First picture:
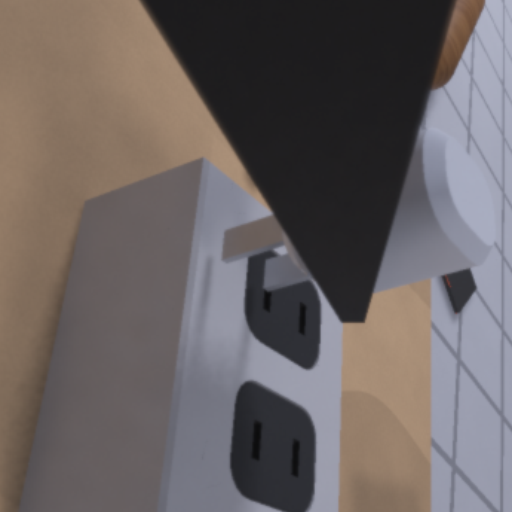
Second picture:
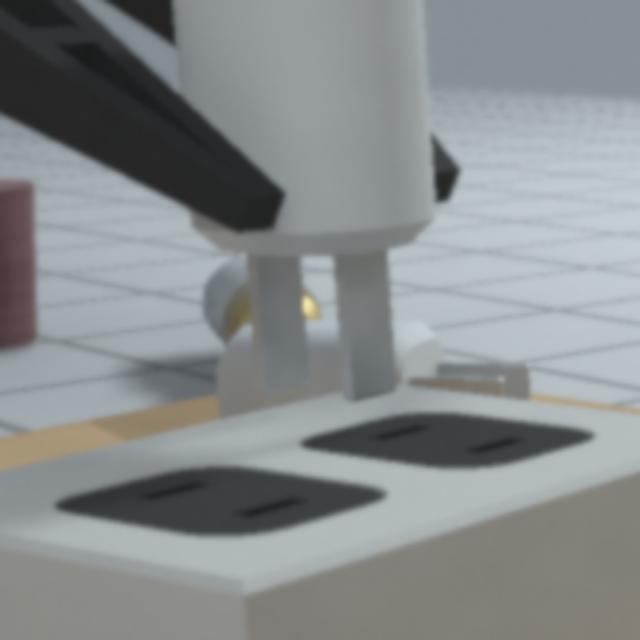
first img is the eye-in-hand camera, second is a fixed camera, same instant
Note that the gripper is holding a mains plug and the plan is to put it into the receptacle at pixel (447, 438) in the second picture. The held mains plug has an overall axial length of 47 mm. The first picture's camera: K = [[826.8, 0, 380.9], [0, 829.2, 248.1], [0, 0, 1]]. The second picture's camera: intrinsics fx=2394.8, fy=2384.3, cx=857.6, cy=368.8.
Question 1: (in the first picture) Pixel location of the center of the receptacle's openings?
(285, 307)

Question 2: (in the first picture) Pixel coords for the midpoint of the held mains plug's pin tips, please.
(245, 262)

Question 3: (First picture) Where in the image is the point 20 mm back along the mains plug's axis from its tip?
(334, 234)

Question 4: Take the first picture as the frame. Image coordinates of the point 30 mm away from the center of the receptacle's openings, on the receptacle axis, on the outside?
(415, 273)

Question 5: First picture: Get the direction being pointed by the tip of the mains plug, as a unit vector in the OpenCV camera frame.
[-0.87, 0.25, 0.43]

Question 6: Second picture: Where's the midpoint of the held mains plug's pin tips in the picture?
(326, 392)

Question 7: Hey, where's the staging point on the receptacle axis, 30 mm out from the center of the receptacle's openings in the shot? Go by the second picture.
(434, 142)

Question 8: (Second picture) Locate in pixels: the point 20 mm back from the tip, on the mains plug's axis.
(312, 203)

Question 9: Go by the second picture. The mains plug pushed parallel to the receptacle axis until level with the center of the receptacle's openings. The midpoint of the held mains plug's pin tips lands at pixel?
(327, 419)

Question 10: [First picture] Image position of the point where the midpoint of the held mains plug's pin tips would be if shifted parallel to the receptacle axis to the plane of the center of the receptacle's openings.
(233, 265)

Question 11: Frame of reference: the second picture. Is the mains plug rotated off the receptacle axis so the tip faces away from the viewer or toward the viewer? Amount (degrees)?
1 degree toward

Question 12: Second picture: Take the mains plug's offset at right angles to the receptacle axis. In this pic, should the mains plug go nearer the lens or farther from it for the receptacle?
Nearer

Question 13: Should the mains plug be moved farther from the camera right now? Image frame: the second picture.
No

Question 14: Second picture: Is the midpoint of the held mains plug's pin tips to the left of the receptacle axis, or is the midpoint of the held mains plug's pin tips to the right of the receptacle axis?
left

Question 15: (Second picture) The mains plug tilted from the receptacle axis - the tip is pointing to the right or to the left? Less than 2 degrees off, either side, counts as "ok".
ok
